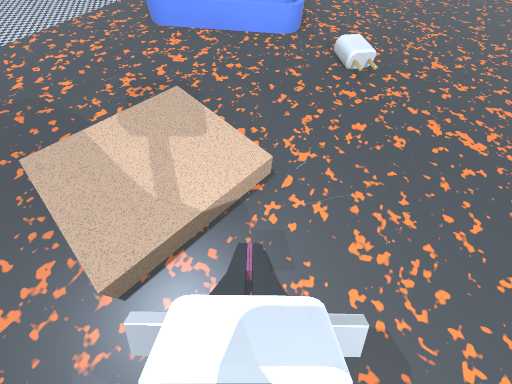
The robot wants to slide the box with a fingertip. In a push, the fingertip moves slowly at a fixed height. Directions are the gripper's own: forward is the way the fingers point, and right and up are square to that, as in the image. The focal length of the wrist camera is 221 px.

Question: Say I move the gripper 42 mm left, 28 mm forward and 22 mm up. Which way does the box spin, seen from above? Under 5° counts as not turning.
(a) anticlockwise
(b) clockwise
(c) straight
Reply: c

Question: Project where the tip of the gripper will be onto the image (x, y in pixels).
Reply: [193, 199]
